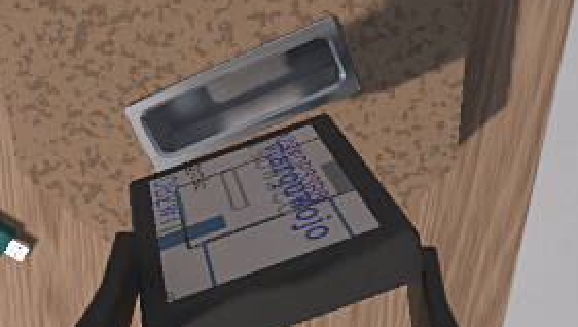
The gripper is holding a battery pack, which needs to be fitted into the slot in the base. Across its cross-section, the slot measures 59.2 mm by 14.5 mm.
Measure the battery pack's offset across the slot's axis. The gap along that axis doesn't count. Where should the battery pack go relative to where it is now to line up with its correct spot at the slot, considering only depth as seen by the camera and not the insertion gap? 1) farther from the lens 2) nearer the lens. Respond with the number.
2
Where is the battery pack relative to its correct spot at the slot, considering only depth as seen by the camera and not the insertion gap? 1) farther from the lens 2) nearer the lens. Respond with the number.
1
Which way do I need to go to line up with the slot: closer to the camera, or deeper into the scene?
Closer to the camera.
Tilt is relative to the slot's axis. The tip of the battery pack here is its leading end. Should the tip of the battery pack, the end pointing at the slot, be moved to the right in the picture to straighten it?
Yes
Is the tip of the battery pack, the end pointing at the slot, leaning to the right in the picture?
No
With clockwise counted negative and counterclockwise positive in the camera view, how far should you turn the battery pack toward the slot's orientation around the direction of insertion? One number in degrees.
+7°
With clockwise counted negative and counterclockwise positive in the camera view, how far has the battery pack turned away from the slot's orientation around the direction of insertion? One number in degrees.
-7°
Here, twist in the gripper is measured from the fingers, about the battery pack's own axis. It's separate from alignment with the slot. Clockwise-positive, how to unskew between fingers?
+19°
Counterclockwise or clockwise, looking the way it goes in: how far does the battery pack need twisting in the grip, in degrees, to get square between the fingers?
clockwise, 19 degrees
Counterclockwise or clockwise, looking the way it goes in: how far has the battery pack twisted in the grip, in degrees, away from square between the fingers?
counterclockwise, 19 degrees
